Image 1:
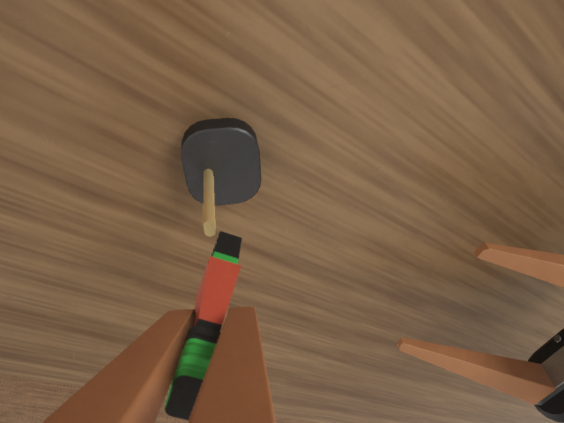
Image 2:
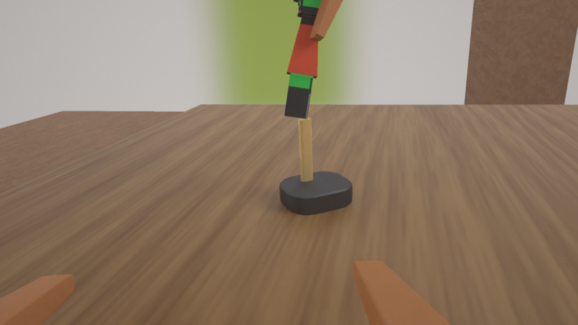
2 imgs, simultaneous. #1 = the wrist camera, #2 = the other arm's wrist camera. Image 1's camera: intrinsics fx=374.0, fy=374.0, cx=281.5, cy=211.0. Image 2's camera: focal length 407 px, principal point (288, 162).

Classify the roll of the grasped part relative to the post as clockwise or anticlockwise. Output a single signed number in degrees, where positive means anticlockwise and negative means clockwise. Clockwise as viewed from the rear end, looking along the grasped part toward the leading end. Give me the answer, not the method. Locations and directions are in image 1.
-23
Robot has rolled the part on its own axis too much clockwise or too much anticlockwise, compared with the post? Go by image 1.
clockwise
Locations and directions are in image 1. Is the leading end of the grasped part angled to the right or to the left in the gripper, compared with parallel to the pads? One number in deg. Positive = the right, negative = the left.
0
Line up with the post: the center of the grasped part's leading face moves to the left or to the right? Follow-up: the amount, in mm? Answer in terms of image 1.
5.8 mm left
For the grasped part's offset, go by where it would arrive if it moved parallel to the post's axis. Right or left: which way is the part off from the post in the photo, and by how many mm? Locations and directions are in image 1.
Right, 5.8 mm
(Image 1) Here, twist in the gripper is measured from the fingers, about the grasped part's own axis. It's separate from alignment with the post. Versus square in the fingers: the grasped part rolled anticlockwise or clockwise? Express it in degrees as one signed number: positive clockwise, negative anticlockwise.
23
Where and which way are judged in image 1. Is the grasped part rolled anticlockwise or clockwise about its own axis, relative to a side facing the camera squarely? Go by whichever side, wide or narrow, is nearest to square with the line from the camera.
Clockwise
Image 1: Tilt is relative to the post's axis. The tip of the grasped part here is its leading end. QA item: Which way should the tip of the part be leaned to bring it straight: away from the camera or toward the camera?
The tip should be leaned 15° toward the camera.
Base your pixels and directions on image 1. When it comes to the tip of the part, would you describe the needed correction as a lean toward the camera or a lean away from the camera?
Toward
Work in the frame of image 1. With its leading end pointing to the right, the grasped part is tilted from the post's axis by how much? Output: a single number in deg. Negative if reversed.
9
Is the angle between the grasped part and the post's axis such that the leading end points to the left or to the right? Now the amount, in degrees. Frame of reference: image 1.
9 degrees right
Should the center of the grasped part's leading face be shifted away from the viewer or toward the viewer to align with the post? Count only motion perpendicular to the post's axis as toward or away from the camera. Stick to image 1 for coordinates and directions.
Toward
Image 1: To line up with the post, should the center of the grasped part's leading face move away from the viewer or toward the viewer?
Toward
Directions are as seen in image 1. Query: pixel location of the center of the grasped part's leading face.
(226, 247)
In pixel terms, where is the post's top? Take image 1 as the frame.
(209, 228)
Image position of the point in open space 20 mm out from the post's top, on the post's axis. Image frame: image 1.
(210, 269)
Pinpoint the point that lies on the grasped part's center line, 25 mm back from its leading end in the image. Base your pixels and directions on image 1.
(216, 287)
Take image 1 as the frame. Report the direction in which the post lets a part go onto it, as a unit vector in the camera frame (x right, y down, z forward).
[-0.16, -0.61, 0.78]
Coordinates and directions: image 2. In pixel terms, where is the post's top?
(304, 118)
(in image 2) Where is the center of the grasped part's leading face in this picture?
(295, 117)
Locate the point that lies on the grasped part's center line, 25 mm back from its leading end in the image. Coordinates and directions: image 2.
(302, 68)
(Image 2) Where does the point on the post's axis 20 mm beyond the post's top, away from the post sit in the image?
(303, 81)
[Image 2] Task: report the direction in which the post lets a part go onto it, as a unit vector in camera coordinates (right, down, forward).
[0.05, 0.94, 0.33]
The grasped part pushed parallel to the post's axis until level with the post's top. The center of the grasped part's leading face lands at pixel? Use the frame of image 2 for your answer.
(295, 122)
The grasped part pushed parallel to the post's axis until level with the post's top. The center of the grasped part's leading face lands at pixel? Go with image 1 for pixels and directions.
(226, 242)
